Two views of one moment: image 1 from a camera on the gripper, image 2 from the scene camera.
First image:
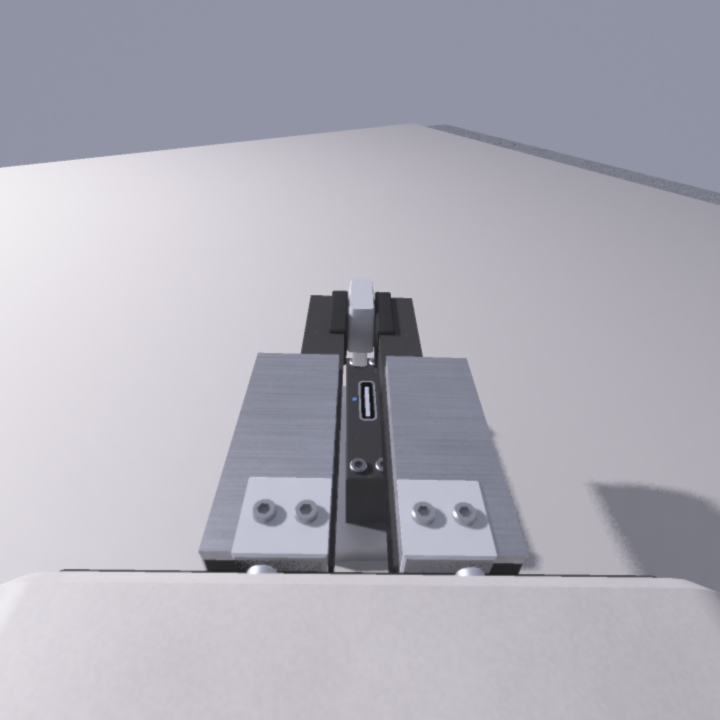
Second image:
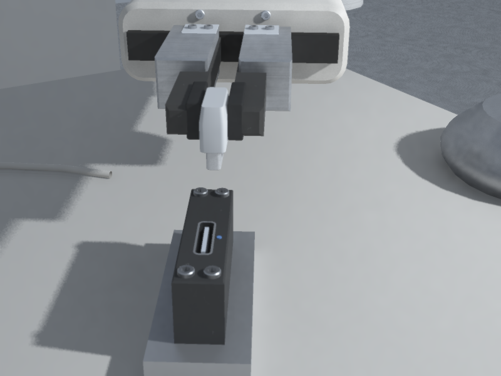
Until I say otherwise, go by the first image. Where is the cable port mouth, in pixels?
(367, 399)

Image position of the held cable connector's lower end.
(359, 347)

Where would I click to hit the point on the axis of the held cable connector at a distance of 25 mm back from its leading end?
(361, 292)

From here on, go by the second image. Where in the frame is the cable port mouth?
(205, 237)

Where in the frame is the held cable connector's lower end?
(216, 157)

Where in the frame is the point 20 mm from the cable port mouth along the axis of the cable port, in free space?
(204, 194)

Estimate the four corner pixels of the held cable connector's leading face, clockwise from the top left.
(211, 145), (225, 145), (220, 170), (206, 170)

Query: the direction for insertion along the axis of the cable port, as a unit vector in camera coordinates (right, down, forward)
[-0.02, 0.89, 0.46]

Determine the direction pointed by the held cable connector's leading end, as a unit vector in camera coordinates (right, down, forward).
[0.00, 0.89, 0.45]

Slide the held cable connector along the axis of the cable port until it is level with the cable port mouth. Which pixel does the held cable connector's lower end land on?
(216, 230)

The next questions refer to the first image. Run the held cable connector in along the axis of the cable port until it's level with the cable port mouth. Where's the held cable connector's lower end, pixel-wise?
(357, 408)

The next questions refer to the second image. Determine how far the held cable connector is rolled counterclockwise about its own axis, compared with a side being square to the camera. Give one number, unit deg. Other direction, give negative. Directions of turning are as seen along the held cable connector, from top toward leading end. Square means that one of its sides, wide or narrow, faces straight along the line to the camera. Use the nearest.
-6

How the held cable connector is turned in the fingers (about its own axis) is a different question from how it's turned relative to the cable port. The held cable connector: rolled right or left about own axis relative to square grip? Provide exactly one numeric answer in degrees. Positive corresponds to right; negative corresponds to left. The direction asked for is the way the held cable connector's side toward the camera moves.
0

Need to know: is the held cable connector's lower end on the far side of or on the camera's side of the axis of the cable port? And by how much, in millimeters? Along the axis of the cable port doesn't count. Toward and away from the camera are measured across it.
Far side, 5.4 mm

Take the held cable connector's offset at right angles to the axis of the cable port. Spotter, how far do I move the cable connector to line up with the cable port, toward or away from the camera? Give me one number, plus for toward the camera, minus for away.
+5.4 mm

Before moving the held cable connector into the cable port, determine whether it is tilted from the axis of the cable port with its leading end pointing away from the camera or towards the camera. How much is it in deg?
0 deg

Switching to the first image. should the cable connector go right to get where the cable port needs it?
yes

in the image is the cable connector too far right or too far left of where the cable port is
too far left
